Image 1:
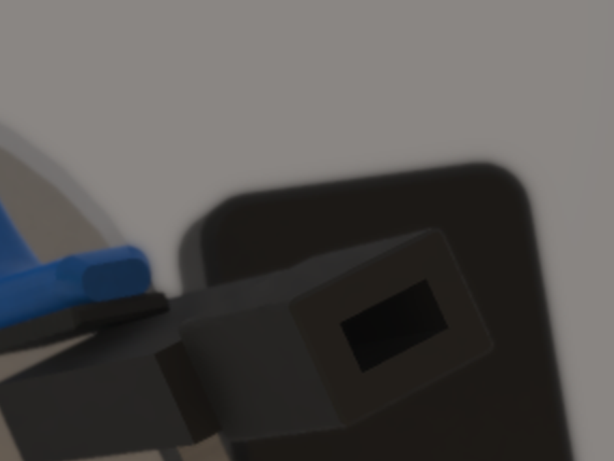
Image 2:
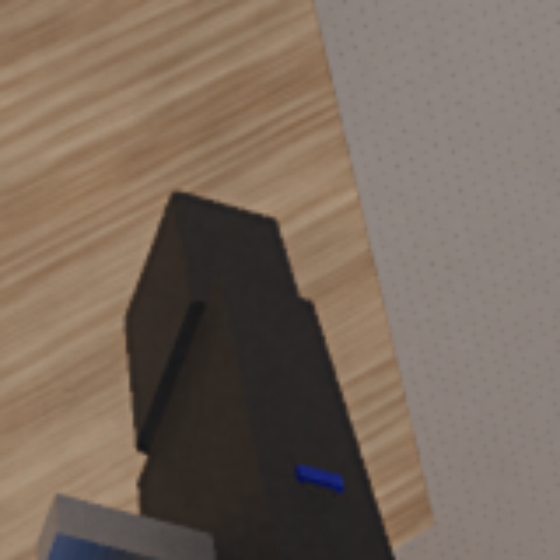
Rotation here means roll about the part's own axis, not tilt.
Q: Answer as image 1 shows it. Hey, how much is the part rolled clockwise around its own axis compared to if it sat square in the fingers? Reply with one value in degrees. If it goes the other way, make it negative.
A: -15
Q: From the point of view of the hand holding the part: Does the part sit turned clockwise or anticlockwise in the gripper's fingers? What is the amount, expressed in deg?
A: Clockwise, 15 degrees
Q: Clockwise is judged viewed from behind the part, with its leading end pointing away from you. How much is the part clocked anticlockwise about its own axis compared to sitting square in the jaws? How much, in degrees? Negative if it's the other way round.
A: -15
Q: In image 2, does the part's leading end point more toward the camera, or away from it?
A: Away
